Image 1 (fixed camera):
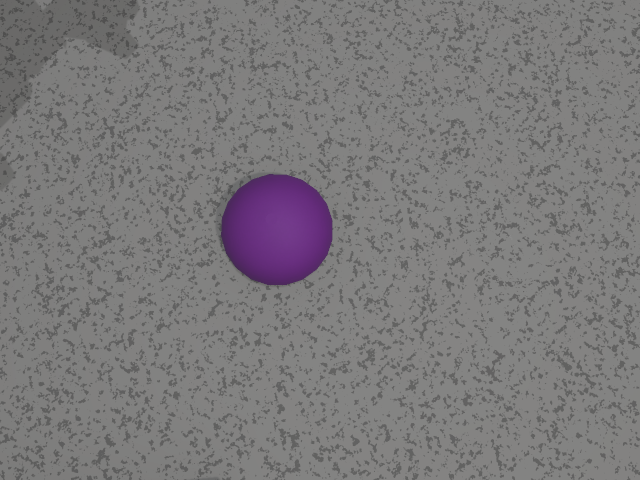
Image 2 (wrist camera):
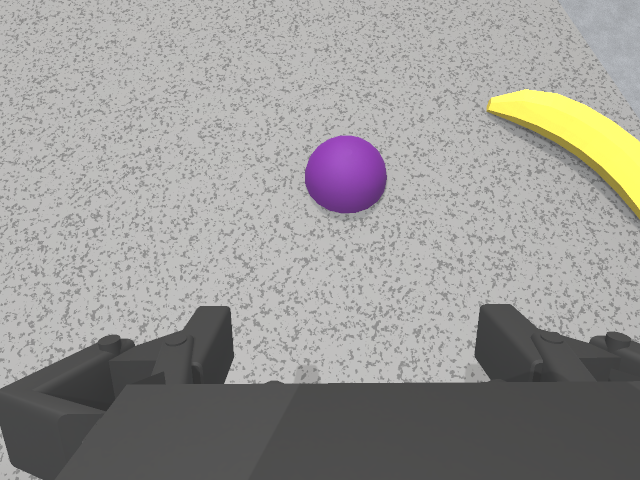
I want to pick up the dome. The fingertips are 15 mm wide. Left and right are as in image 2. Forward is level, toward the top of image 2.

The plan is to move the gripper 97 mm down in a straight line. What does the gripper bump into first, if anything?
The table
